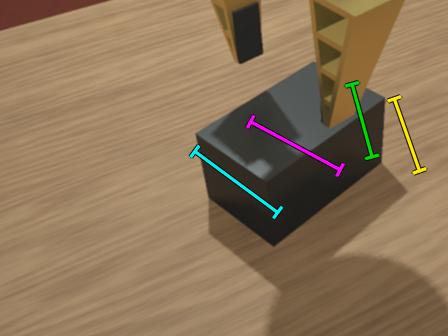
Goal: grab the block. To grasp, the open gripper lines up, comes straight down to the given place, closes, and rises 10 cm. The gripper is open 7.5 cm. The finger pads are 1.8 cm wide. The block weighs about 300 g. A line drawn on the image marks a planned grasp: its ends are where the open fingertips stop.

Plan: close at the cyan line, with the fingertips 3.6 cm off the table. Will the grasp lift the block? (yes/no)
yes
